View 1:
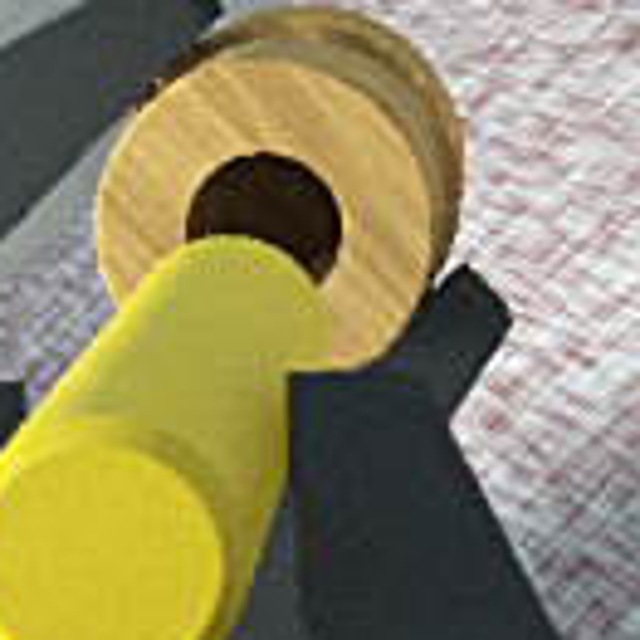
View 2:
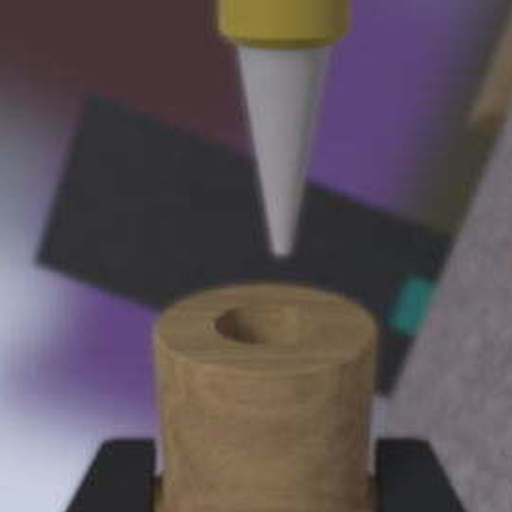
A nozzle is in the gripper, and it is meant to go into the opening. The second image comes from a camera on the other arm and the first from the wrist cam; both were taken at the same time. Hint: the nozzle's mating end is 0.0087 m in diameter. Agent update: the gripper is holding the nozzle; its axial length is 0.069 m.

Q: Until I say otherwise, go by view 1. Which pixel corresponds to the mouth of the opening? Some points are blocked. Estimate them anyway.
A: (263, 231)

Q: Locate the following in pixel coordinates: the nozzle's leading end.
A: (261, 276)

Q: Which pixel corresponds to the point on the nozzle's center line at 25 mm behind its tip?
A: (220, 348)

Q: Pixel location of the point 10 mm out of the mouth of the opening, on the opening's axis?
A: (249, 253)

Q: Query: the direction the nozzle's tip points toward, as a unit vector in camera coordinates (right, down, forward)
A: [0.16, -0.24, 0.96]

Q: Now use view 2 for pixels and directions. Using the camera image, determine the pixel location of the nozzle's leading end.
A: (282, 251)

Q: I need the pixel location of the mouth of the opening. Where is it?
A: (265, 323)

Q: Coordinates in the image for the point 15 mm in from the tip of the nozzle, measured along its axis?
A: (283, 97)

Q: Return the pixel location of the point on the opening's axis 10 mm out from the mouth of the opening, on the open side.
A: (265, 232)

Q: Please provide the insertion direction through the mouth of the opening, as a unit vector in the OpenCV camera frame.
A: [0.00, 0.86, 0.51]

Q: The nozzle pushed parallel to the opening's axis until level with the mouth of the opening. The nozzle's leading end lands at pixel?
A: (281, 326)

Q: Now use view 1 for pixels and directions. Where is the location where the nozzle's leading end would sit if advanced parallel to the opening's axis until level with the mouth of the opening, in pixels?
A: (271, 257)

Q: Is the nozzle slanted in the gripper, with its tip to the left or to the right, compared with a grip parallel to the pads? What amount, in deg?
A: Right, 8°

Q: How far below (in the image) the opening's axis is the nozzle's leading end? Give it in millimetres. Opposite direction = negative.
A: +1.8

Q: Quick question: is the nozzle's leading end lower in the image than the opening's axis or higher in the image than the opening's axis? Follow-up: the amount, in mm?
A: Lower, 1.8 mm
